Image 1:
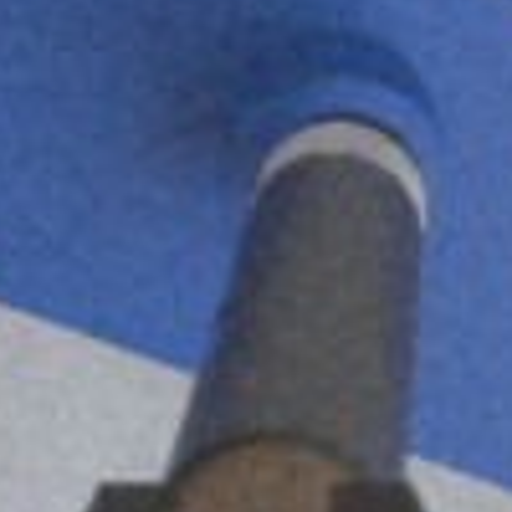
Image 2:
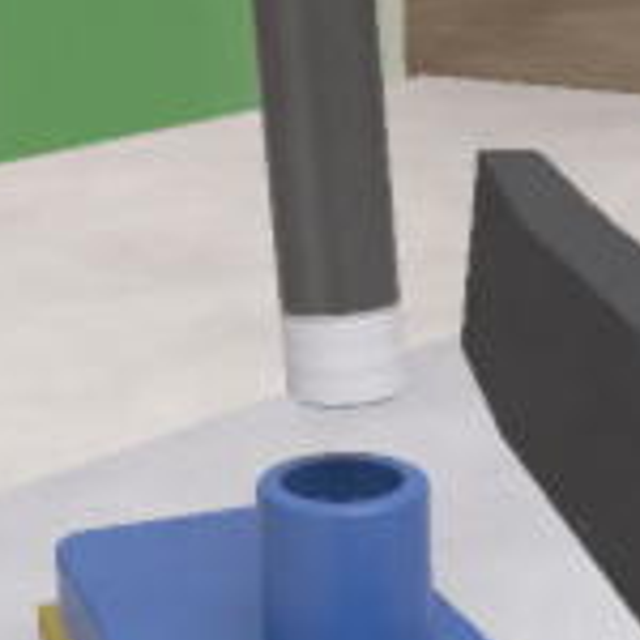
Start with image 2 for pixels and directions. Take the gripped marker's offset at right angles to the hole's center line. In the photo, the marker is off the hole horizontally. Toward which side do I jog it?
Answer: The left side
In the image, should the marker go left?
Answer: Yes
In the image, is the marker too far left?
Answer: No
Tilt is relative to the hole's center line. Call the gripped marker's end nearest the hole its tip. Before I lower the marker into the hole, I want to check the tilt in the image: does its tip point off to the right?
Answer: Yes
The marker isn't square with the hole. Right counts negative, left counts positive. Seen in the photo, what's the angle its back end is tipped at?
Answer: 3°
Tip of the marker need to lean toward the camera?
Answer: No
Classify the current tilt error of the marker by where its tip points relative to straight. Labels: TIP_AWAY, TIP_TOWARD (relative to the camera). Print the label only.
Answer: TIP_TOWARD
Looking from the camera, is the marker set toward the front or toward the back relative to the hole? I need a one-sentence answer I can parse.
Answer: It is set toward the back.
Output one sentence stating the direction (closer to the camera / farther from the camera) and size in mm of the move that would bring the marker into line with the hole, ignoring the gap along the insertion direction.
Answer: Move it 1.3 mm closer to the camera.
